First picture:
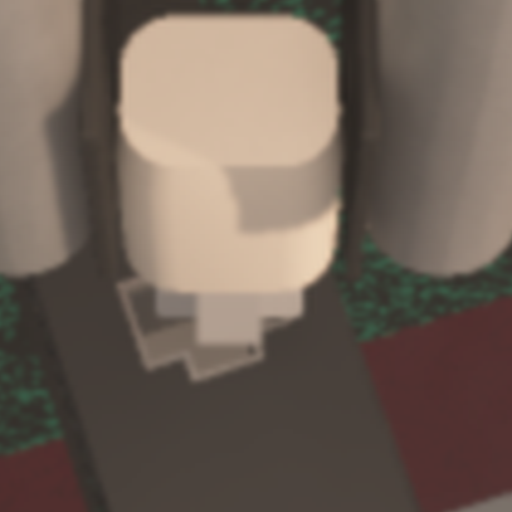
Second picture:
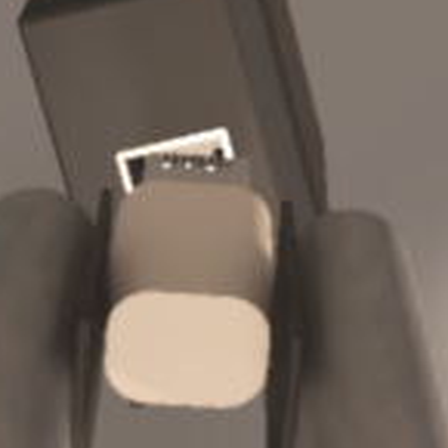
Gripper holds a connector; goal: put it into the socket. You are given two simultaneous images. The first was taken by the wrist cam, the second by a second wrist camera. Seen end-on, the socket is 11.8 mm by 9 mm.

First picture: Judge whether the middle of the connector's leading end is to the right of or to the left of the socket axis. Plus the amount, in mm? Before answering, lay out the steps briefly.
Tip at [229, 280], socket at [205, 302]
Gap along the axis ≈ 3.8 mm
Pushed straight in, it lands at [230, 294]
Its miss has a component of 25.8 px to the right
Scale that way ≈ 12.06 px/mm
Offset = 25.8 / 12.06 = 2.1 mm
So: Right, 2.1 mm
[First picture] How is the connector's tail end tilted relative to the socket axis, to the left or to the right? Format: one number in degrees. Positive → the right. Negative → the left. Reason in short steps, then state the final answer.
Tip at [229, 280]
30 mm back along its center line: [229, 149]
If it were straight, that would be at [218, 152]
The difference has a component of 11.3 px to the right
At about 13.99 px/mm, that's 11.3 / 13.99 = 0.8 mm
Its tail end leans asin(0.8 / 30) = 2° that way, so its tip points to the left
So: +2
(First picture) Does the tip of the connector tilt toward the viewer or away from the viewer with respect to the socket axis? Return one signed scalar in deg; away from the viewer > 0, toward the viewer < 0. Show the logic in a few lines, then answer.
Tip at [229, 280]
30 mm back along its center line: [229, 149]
If it were straight, that would be at [218, 152]
The difference has a component of 2.3 px away from the viewer
At about 13.12 px/mm, that's 2.3 / 13.12 = 0.2 mm
Its tail end leans asin(0.2 / 30) = 0° that way
So: 0
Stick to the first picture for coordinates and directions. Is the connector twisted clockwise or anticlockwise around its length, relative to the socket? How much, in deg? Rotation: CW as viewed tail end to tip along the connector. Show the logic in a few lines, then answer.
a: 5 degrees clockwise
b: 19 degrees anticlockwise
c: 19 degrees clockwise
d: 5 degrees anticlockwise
Across its tip, its midline runs from [158, 280] to [300, 280]
Matched to the socket, that would run from [161, 301] to [296, 258]
So it's rolled about 19° clockwise
So: c
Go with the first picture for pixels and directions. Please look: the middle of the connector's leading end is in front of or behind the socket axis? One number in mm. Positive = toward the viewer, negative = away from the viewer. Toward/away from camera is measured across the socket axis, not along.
-0.5
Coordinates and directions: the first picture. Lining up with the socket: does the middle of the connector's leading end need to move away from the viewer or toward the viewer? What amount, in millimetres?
Toward, 0.5 mm
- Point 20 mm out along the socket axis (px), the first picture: [196, 224]
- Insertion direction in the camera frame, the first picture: [0.03, 0.36, 0.93]
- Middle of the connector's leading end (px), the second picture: [195, 181]
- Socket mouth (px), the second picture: [179, 173]
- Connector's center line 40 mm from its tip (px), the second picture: [187, 344]
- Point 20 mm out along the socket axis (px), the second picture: [168, 244]
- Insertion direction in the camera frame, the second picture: [0.01, -0.24, 0.97]
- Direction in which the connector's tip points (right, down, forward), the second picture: [-0.01, -0.24, 0.97]
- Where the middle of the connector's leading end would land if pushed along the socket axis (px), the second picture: [197, 168]
